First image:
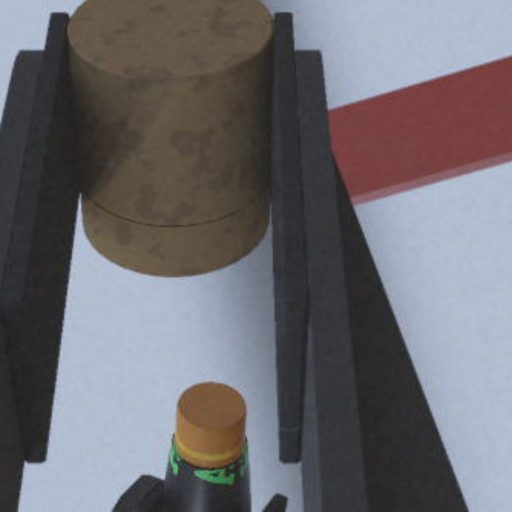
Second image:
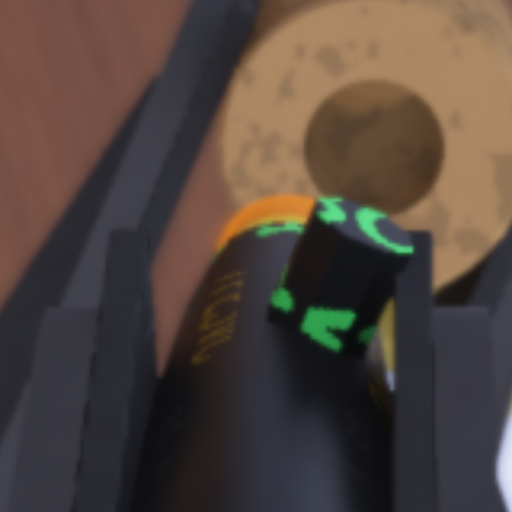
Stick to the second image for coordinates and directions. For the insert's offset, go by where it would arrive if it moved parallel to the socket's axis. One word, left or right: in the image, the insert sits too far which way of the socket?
left

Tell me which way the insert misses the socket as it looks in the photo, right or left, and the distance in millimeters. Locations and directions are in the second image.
Left, 4 millimeters

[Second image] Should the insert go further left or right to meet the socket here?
right

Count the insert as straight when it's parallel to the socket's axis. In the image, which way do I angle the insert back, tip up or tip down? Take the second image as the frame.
Tip down

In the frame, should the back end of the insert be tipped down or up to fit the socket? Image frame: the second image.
up

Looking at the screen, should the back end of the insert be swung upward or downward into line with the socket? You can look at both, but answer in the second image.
upward
